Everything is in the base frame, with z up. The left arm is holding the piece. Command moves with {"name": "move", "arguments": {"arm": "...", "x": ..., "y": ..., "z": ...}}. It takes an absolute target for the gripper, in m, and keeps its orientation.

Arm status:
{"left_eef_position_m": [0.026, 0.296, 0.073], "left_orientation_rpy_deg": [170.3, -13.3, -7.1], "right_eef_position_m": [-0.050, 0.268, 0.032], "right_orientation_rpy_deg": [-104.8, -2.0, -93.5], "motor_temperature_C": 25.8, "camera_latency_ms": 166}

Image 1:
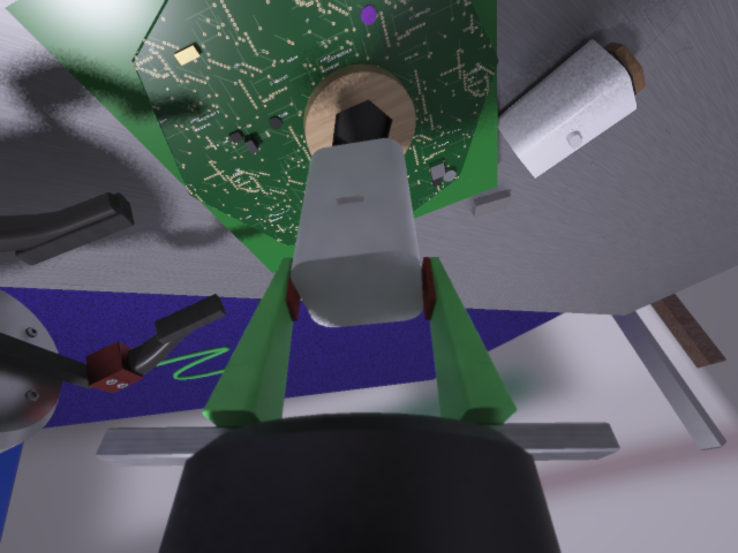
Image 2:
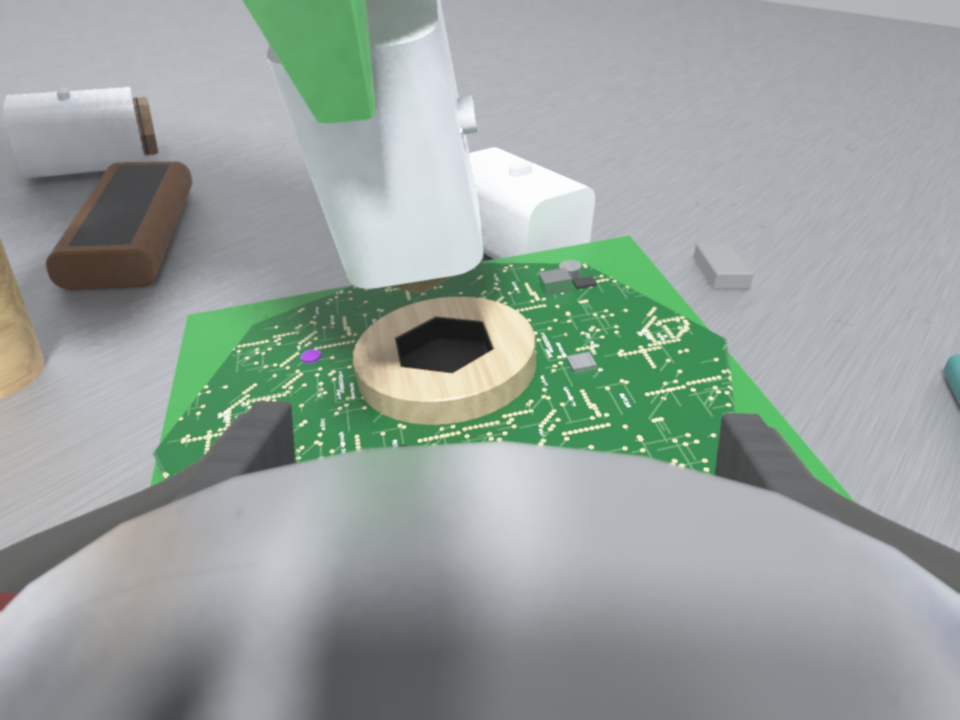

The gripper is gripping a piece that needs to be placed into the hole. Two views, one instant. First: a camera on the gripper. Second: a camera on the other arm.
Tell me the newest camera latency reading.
166 ms
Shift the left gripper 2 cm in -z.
{"name": "move", "arguments": {"arm": "left", "x": 0.026, "y": 0.296, "z": 0.053}}
